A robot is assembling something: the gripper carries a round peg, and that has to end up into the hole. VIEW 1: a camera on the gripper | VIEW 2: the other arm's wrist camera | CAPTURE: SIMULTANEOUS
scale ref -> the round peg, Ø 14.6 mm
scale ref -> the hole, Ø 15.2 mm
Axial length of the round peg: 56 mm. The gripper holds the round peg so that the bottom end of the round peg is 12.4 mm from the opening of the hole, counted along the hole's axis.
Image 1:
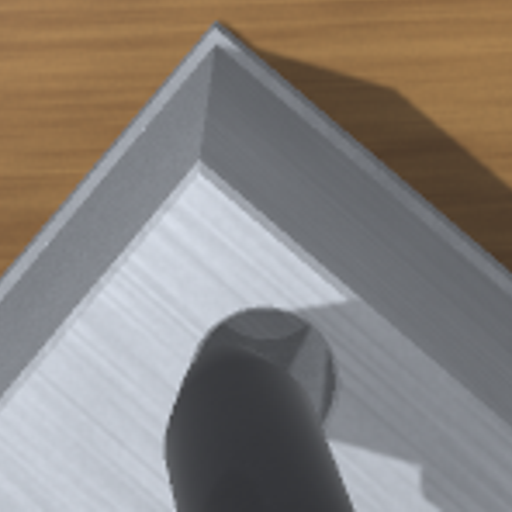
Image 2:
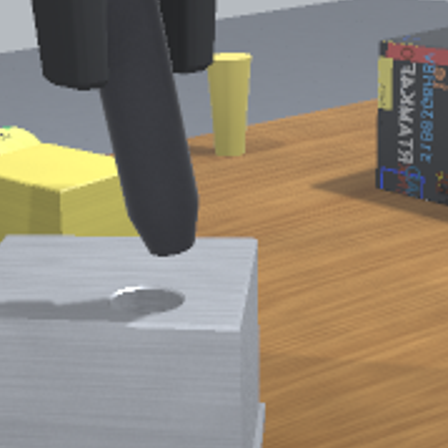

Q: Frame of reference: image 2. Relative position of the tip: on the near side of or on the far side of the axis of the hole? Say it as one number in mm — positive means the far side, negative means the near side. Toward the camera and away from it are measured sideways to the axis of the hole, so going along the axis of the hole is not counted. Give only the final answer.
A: -2.6
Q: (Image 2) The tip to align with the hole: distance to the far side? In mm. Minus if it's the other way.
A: 2.6
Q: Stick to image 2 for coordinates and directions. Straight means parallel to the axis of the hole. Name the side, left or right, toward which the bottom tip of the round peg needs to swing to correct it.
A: left
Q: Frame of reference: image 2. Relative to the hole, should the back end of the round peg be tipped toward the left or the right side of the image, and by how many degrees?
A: Toward the right side, 9.7 degrees
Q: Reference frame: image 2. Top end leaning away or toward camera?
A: toward
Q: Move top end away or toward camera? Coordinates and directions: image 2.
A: away
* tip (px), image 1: (227, 392)
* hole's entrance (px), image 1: (264, 384)
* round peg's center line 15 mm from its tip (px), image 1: (252, 475)
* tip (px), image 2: (171, 246)
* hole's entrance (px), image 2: (146, 299)
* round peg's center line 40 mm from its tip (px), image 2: (130, 56)
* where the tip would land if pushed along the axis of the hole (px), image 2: (173, 303)
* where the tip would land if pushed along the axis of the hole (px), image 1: (231, 334)
